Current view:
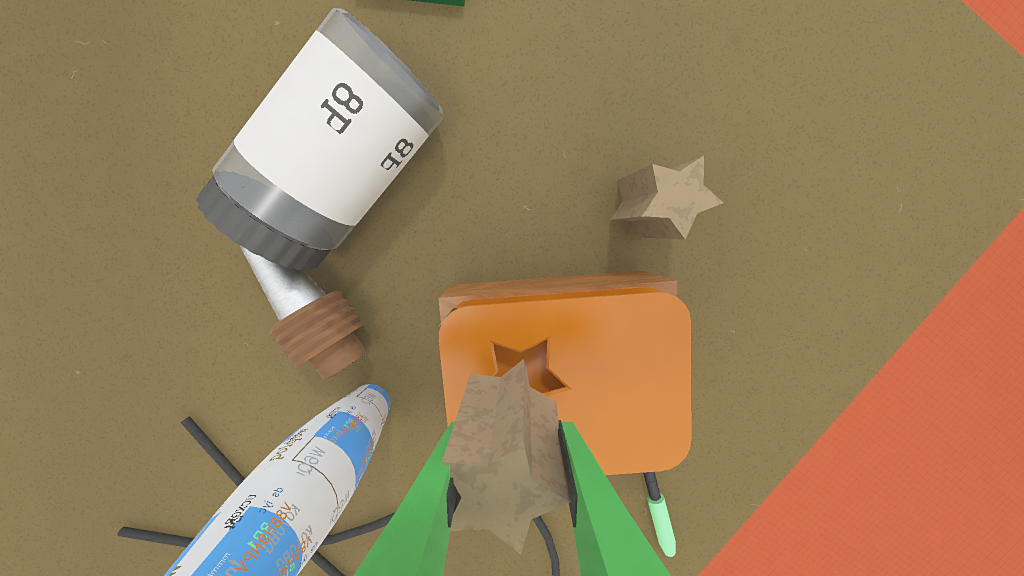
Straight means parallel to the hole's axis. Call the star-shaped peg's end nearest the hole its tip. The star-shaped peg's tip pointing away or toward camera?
toward
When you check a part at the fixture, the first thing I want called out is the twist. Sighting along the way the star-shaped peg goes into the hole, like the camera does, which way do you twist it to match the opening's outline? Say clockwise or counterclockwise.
clockwise
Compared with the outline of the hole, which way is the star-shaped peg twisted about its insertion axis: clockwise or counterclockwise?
It's twisted counterclockwise.
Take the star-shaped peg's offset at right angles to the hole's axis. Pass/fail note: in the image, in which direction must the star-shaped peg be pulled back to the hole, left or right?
Right
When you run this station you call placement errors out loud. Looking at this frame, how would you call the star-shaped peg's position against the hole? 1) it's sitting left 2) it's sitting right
1
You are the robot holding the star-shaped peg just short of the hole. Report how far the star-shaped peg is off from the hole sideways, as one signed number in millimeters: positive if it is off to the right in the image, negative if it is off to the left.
-5.8 mm
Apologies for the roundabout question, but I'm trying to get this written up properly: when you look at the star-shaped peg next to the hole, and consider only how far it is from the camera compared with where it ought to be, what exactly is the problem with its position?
It's too far from the camera
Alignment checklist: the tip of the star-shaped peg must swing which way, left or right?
left
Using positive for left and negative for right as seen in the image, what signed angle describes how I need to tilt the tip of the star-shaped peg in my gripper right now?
3°
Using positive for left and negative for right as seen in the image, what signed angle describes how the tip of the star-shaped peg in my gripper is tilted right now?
-3°
